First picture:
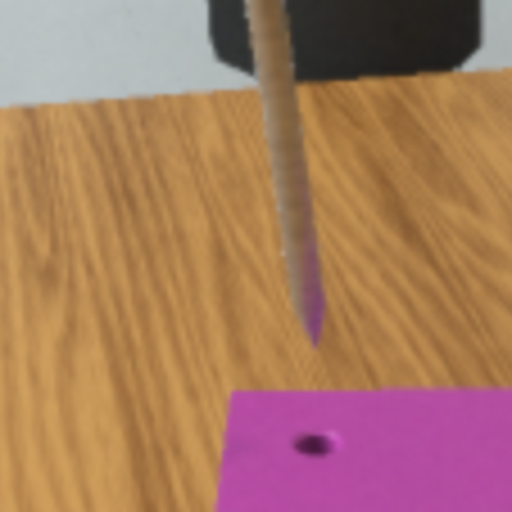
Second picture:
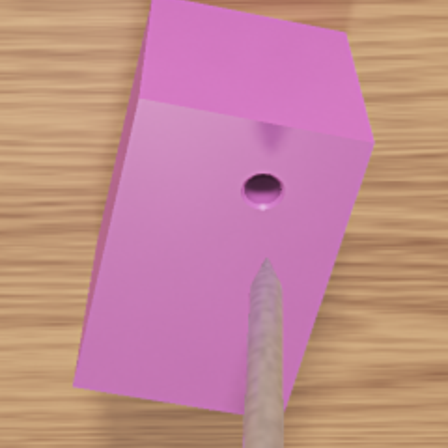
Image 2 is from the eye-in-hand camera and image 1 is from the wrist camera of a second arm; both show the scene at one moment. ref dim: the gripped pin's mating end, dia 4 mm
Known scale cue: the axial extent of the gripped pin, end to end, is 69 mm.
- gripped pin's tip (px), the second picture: (266, 259)
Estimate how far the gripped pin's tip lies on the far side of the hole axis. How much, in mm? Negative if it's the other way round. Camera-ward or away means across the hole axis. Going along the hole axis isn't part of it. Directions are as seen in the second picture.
0.1
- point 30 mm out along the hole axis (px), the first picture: (311, 219)
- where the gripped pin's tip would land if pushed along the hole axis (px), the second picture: (262, 192)
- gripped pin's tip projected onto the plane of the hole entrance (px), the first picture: (317, 443)
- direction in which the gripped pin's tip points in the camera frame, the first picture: [0.08, 0.82, 0.57]
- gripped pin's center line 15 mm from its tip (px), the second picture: (265, 341)
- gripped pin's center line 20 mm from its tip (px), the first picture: (294, 199)
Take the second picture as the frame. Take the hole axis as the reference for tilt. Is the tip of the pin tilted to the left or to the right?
The tip is tilted to the right.
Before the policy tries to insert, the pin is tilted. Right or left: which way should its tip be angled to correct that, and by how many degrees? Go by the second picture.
Left, 3 degrees
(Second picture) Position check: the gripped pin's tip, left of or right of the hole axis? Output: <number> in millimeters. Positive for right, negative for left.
-0.1
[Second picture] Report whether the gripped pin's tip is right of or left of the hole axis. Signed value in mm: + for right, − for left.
-0.1
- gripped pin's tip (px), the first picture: (315, 346)
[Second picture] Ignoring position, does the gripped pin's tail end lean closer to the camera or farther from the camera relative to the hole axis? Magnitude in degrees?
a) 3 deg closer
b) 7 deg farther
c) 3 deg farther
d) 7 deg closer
d
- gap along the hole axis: 13.5 mm
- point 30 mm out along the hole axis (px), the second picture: (275, 363)
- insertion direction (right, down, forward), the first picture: [-0.01, 0.87, 0.49]
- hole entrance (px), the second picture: (262, 191)
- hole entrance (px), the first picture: (316, 442)
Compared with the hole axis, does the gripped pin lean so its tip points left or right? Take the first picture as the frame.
right
